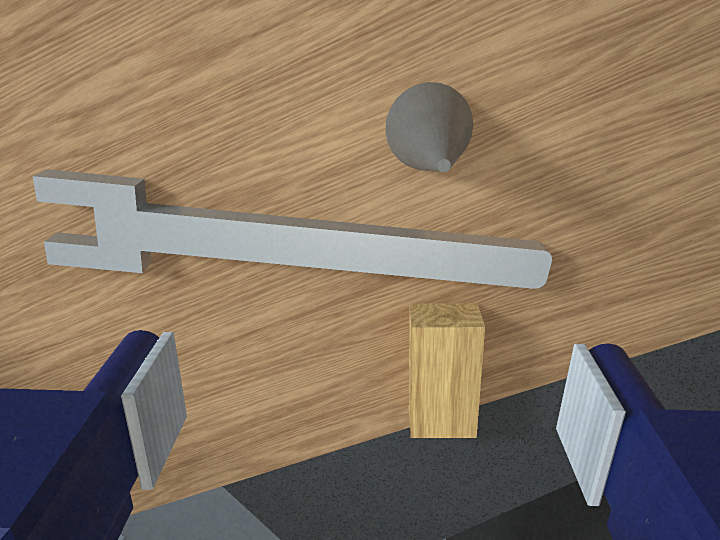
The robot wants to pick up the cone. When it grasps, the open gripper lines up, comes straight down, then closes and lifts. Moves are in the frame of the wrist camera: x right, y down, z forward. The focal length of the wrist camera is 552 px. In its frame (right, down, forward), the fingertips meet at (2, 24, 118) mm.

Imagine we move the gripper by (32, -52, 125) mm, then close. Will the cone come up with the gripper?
No.
